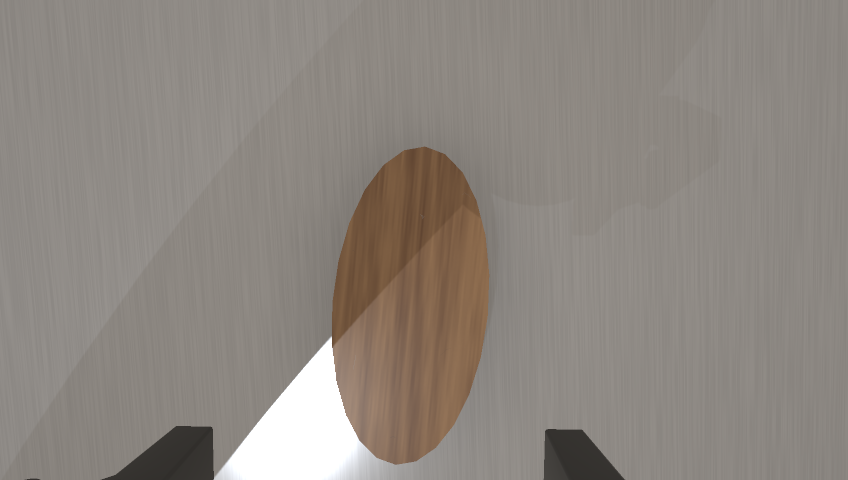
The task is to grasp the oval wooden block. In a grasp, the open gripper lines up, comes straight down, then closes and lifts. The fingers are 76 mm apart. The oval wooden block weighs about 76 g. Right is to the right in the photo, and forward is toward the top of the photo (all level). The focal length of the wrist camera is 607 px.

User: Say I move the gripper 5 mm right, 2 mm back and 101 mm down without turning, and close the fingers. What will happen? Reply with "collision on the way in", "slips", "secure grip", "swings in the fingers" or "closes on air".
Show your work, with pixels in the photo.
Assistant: Open fingertips: (314, 347) and (505, 348)
Their height above the table: 14 mm
Way in: clear.
The fingers overlap it by 8 mm from their tips.
Width at the pads: 57 mm
Once gripped, the pads press on it about 5° from head-on.
Weight: about 76 g
Center of mass: (410, 303), 17 mm horizontally from the middle of where it's gripped
The pads can hold that.
Answer: secure grip
